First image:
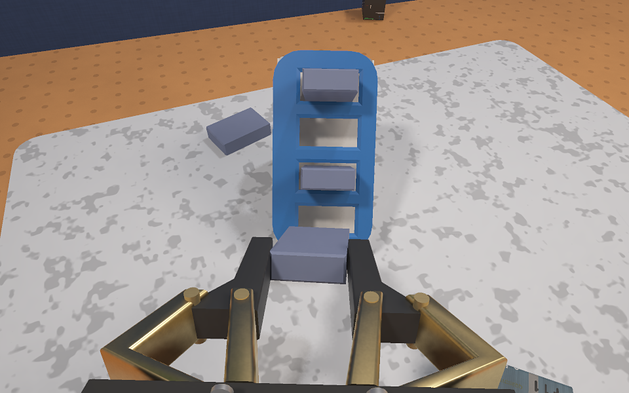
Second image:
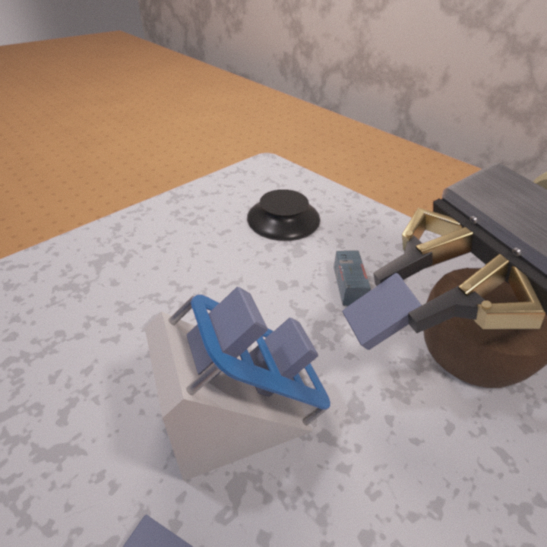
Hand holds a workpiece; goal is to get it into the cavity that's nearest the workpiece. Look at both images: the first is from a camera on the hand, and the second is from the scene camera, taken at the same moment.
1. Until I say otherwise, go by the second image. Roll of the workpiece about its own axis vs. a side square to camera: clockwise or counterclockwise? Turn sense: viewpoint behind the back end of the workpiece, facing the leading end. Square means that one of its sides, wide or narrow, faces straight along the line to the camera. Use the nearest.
clockwise
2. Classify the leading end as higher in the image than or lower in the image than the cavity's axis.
lower
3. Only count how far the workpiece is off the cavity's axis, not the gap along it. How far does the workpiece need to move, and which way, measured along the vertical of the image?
3.9 mm toward the top
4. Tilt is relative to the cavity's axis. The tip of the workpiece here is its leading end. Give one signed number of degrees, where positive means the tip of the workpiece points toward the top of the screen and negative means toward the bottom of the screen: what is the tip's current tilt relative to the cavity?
6
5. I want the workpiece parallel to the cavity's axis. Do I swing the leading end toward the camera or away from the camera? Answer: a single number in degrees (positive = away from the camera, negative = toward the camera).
-1
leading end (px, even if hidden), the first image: (319, 238)
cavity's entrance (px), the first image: (326, 220)
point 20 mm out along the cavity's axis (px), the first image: (326, 226)
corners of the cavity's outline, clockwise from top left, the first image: (298, 205), (355, 207), (354, 234), (297, 232)
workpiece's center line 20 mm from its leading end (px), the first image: (314, 250)
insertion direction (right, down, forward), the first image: [0.01, -0.12, 0.99]
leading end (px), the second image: (354, 330)
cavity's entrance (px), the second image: (301, 366)
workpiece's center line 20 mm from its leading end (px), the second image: (380, 312)
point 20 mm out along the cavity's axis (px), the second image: (324, 347)
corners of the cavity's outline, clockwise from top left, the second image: (285, 344), (298, 351), (318, 389), (305, 384)
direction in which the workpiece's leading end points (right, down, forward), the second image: [-0.76, 0.59, 0.26]
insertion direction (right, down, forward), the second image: [-0.71, 0.66, 0.22]
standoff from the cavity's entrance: 42.6 mm
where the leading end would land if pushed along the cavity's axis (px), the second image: (305, 371)
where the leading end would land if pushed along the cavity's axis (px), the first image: (319, 222)
